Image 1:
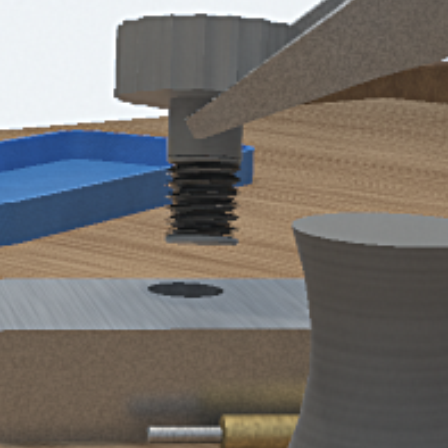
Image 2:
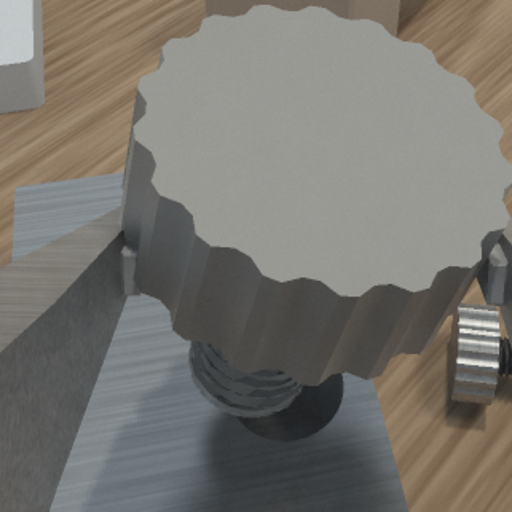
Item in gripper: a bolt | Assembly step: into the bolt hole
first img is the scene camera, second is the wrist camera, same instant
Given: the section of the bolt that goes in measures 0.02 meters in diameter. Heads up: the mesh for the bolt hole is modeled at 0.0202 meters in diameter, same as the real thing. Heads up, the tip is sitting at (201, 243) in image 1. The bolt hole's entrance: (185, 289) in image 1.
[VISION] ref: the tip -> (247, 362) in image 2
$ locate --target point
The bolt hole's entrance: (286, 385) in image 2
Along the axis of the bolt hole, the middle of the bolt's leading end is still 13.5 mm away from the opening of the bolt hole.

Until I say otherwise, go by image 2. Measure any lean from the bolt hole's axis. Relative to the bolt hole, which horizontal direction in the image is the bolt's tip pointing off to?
Left
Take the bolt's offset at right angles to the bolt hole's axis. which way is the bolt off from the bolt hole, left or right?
left
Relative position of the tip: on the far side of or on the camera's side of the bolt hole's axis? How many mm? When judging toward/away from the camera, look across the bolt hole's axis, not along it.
3 mm to the camera's side
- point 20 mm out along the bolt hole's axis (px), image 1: (188, 214)
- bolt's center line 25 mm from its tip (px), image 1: (204, 147)
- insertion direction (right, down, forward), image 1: [-0.03, 0.98, 0.21]
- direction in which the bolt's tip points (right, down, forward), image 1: [-0.04, 1.00, -0.01]
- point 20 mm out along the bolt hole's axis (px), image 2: (285, 321)
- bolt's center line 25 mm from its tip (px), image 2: (279, 272)
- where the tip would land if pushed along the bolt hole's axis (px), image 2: (249, 404)
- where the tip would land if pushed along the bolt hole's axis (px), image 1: (199, 294)
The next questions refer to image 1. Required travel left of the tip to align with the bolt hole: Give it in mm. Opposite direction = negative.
4
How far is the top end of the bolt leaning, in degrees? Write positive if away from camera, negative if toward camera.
+12°
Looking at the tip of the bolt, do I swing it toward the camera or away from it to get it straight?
Away
